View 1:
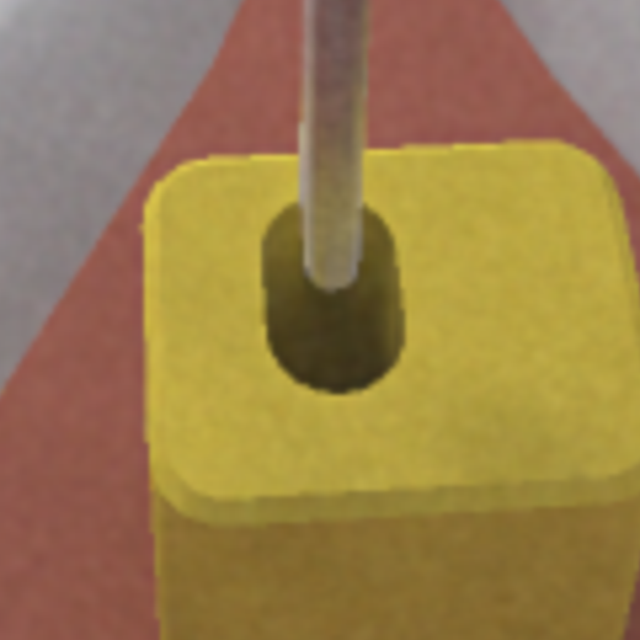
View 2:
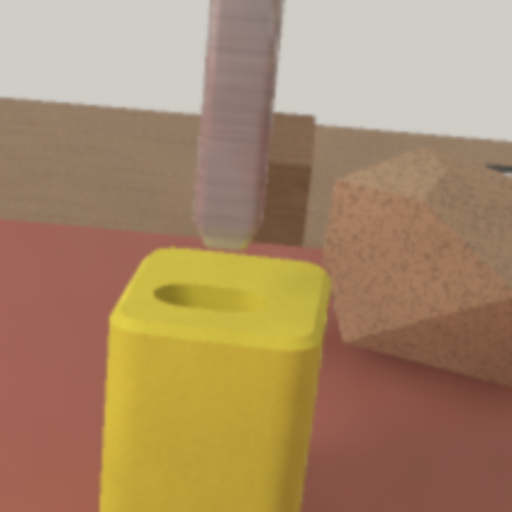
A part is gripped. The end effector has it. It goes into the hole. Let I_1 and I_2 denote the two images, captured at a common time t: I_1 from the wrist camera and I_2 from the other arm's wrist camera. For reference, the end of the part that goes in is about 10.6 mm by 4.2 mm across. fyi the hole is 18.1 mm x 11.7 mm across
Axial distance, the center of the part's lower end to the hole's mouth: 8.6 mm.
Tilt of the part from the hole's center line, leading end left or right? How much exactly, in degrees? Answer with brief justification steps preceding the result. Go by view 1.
Leading end at [327, 254]
30 mm back along its center line: [334, 28]
If it were straight, that would be at [336, 30]
The difference has a component of 1.5 px left
At about 13.78 px/mm, that's 1.5 / 13.78 = 0.1 mm
Its back end leans asin(0.1 / 30) = 0° that way
Answer: 0°
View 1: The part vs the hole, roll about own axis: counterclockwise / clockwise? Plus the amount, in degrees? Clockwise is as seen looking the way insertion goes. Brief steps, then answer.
Across its leading end, its midline runs from [311, 255] to [342, 253]
Matched to the hole, that would run from [311, 255] to [342, 253]
So it's rolled about 0°
Answer: 0°
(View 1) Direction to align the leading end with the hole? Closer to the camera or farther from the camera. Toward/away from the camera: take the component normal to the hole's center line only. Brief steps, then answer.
View 1: leading end at [327, 254], hole at [332, 290]
View 2: leading end at [225, 246], hole at [210, 297]
Let g be the gap along the axis, d the offset away from view 1's camera, and s the offset to the right in view 1
s ≈ -0.5 mm
In view 1 it looks 2.7 mm out along the axis: 0.5 g + 0.87 d = 2.7
In view 2 it looks 7.9 mm out along the axis: 0.95 g + 0.07 d + 0.31 s = 7.9
Solving: g = 8.6 mm, d = -1.8 mm
Answer: farther
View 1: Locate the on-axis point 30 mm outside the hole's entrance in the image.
[341, 80]
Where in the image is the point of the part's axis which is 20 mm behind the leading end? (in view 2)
[237, 112]
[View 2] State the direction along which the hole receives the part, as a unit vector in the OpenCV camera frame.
[-0.06, 0.86, 0.50]
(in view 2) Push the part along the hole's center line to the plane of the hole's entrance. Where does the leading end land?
[220, 300]
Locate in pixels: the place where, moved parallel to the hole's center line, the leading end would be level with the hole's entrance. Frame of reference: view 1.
[325, 309]
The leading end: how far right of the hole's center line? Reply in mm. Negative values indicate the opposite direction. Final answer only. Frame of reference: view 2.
1.6
